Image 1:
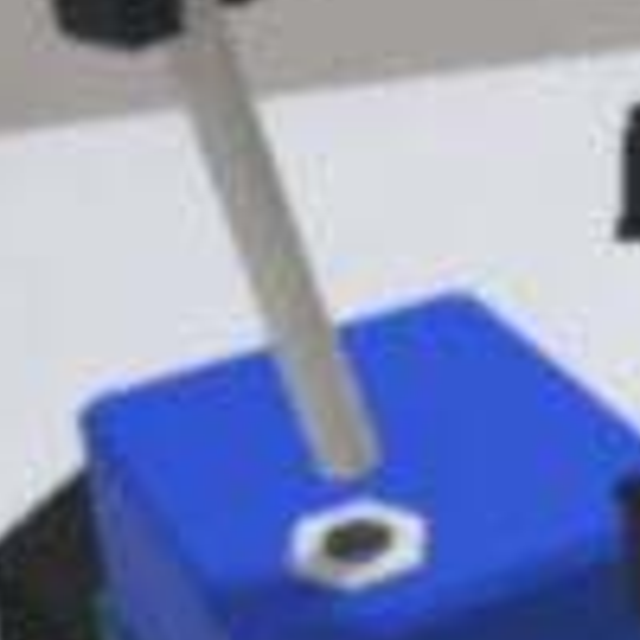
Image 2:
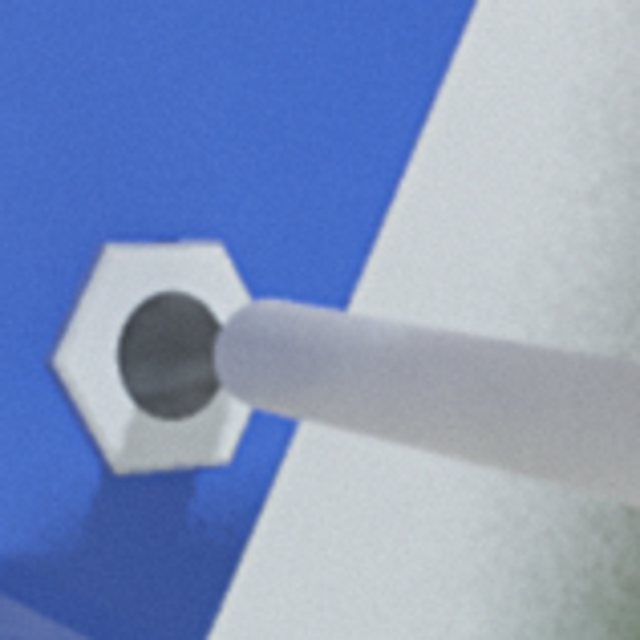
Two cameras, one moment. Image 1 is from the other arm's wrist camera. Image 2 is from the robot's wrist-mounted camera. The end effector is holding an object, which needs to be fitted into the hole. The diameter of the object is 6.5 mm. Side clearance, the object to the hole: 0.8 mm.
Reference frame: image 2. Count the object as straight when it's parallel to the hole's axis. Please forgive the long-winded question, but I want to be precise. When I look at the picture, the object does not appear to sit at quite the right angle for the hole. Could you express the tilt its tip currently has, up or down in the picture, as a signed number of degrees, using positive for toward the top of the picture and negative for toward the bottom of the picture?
+4.8°
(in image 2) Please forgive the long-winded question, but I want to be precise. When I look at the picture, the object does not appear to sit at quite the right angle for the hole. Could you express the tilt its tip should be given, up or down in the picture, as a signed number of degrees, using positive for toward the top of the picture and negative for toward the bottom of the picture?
-4.8°
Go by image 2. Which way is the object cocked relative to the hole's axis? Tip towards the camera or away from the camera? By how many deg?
Away, 12.5°
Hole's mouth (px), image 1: x=357, y=540
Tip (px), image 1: x=350, y=463
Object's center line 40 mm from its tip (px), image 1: x=220, y=109
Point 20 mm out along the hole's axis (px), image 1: x=337, y=376
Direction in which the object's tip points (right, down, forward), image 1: [0.25, 0.89, 0.39]
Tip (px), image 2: x=266, y=354
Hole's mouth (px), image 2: x=173, y=355
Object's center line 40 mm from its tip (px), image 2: x=602, y=426
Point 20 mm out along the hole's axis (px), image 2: x=371, y=356
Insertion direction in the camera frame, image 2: [-0.71, 0.01, 0.71]
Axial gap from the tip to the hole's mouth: 9.6 mm
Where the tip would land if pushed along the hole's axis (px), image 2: x=175, y=353
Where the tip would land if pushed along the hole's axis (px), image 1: x=359, y=540
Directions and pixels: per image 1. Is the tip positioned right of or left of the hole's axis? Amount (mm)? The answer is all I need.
Right, 0.2 mm
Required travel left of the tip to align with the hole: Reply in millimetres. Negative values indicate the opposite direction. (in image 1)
0.2
